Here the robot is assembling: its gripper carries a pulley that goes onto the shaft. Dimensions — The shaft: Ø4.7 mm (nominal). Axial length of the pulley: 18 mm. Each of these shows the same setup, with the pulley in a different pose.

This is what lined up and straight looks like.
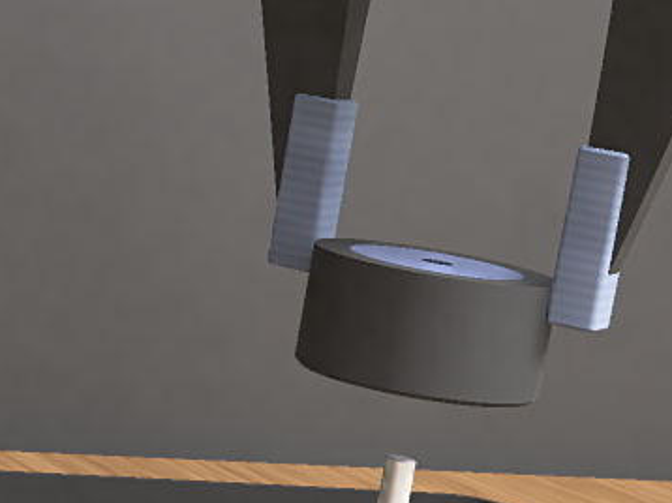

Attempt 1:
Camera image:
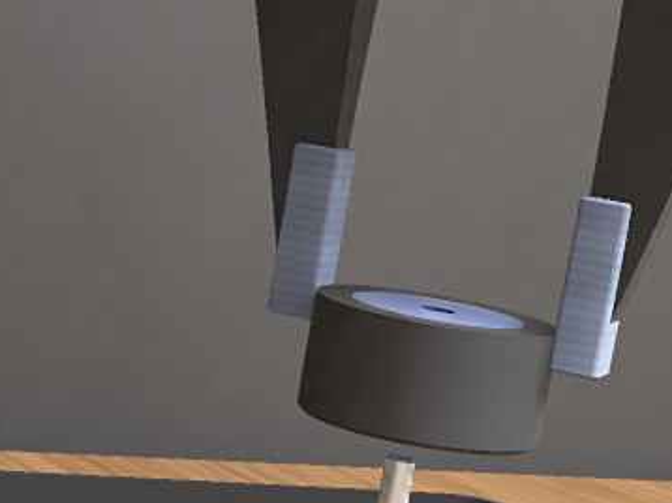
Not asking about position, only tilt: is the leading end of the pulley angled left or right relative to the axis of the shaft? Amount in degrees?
0°
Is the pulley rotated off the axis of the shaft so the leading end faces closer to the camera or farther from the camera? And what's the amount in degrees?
0°
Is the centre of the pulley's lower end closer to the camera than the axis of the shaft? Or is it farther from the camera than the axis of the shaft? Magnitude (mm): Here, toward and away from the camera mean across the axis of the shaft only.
Farther, 2.2 mm
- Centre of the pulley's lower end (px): (416, 426)
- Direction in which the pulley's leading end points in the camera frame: [-0.16, 0.96, 0.22]

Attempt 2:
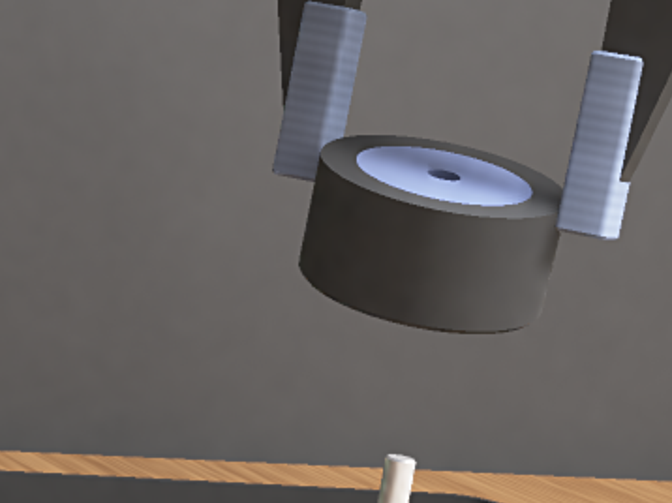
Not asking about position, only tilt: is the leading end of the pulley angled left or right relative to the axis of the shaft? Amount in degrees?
Left, 2°
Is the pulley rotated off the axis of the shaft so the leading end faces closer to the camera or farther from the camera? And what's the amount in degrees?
Farther, 11°
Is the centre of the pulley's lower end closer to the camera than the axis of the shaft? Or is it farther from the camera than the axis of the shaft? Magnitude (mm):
Farther, 0.6 mm
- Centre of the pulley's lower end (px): (419, 289)
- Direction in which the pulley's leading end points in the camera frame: [-0.16, 0.90, 0.40]

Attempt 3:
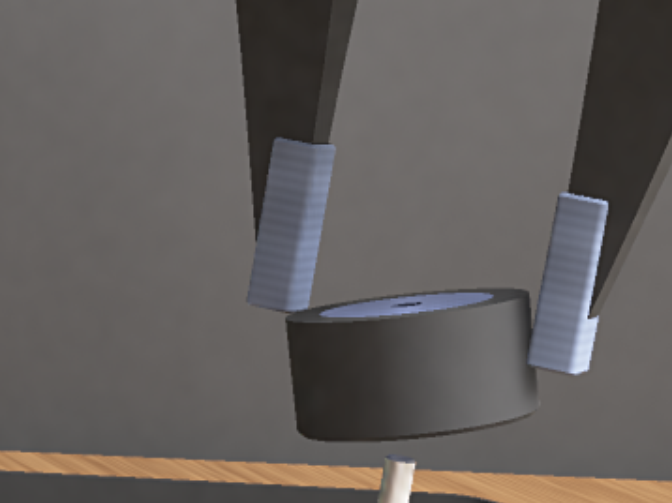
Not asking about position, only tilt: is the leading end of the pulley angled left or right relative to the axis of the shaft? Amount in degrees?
Right, 16°
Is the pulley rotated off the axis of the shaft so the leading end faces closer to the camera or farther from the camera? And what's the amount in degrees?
Closer, 1°
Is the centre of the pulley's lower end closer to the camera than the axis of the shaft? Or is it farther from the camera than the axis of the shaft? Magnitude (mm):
Farther, 5.1 mm
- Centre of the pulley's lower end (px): (417, 422)
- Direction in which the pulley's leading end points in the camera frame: [0.11, 0.98, 0.16]

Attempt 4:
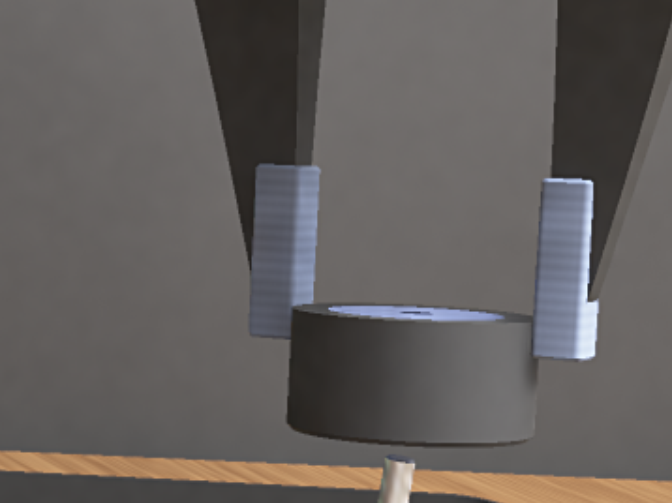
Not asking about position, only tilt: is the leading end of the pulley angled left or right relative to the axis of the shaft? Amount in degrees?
Right, 7°
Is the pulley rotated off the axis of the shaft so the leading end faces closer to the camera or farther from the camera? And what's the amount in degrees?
Closer, 3°
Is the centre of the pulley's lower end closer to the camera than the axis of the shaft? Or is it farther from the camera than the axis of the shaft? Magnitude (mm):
Closer, 3.1 mm
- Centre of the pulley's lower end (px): (409, 433)
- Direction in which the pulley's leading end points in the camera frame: [-0.04, 0.99, 0.15]
